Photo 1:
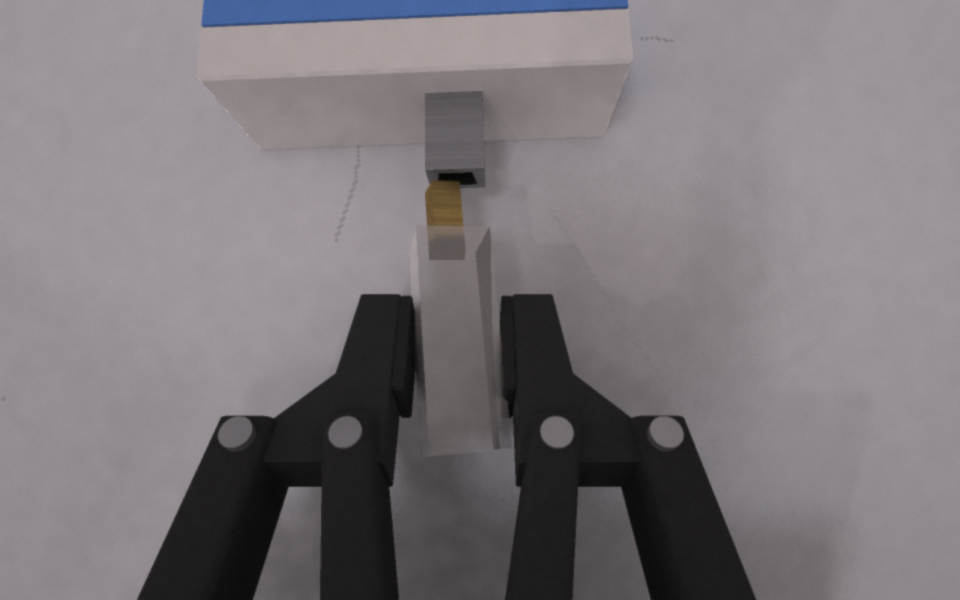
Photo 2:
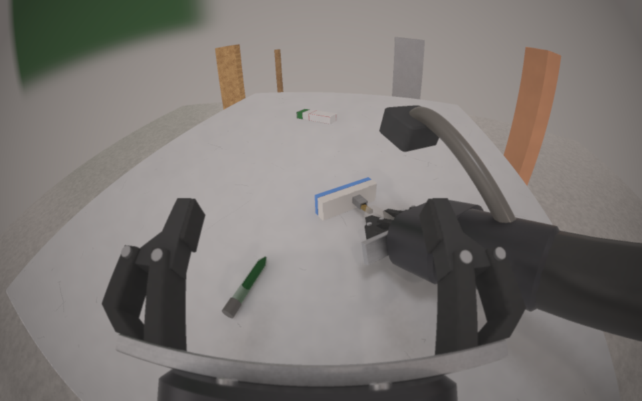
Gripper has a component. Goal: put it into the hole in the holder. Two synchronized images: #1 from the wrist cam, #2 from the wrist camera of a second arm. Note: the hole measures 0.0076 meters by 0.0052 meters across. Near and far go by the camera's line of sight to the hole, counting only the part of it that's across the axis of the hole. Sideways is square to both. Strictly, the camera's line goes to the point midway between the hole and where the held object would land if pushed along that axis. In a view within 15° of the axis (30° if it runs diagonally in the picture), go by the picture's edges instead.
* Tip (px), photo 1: (443, 186)
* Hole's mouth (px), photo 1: (456, 179)
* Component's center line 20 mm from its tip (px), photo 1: (451, 287)
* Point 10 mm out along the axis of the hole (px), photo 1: (457, 229)
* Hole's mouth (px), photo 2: (363, 205)
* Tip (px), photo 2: (362, 206)
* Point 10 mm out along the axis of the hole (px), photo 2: (369, 209)
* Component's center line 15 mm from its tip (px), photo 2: (371, 212)
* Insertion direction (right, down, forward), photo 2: [-0.49, -0.49, 0.72]
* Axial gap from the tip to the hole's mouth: 1 mm
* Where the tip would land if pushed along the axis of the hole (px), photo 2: (362, 205)
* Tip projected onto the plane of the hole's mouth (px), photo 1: (443, 179)
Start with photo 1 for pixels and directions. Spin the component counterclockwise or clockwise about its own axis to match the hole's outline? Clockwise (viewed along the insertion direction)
Counterclockwise
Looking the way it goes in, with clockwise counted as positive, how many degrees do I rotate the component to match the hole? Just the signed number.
-14
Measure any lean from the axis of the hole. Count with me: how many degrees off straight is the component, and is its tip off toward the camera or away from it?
4 degrees, away from the camera.
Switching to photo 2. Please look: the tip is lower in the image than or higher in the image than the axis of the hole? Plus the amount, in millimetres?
2 mm lower
